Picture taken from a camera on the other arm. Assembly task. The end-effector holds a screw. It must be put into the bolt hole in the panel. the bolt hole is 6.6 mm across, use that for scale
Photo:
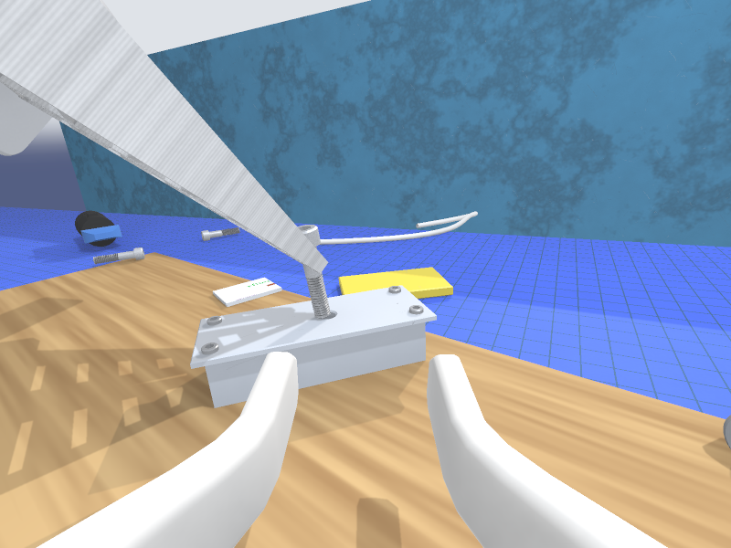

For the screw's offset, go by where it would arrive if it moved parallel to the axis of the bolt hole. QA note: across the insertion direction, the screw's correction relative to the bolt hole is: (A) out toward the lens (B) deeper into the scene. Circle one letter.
B
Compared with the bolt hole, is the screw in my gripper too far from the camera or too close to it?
It's too close to the camera.
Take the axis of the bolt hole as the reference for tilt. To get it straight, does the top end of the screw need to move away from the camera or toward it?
Away
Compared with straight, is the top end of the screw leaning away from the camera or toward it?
Toward
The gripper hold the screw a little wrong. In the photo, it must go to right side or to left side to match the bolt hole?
Right side
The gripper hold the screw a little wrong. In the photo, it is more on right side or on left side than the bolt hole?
Left side
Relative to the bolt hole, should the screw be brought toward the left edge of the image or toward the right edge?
It should be brought toward the right edge.
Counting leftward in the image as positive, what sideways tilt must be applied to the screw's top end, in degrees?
-6°
